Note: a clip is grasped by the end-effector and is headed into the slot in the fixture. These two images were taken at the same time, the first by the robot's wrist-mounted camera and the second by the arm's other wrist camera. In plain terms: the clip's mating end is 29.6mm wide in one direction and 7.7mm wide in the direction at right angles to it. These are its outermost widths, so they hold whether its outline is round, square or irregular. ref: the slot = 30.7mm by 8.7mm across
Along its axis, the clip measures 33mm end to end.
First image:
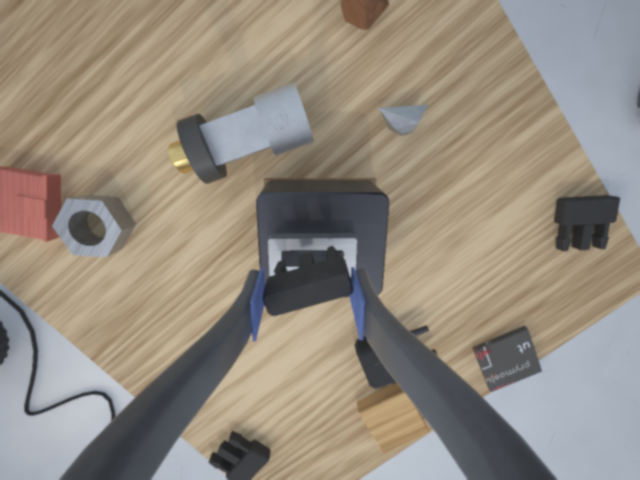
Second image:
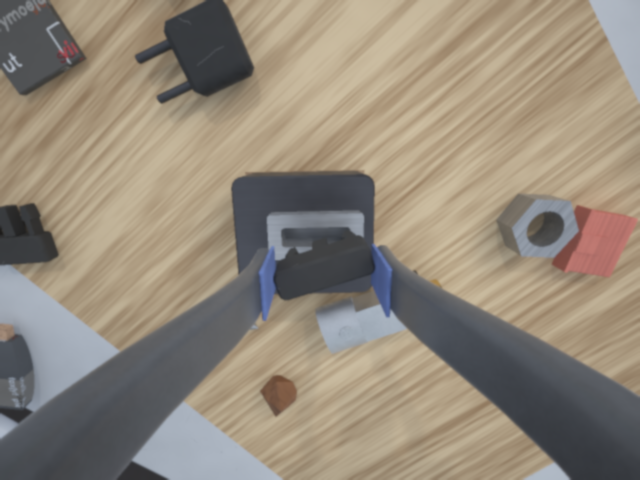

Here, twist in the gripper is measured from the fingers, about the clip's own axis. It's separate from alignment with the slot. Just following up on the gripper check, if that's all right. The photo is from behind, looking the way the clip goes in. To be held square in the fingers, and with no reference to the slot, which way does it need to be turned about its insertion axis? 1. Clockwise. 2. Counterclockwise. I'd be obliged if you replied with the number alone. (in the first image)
1
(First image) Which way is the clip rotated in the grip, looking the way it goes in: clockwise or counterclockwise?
counterclockwise
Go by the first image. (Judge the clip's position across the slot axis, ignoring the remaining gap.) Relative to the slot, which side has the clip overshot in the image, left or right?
Left
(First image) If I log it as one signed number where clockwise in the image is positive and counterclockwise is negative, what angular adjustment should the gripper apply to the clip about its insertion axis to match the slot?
17°
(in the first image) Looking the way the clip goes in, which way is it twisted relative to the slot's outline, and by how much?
Counterclockwise, 17°
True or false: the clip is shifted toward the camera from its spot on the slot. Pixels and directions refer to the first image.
True
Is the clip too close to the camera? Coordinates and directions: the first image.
Yes.
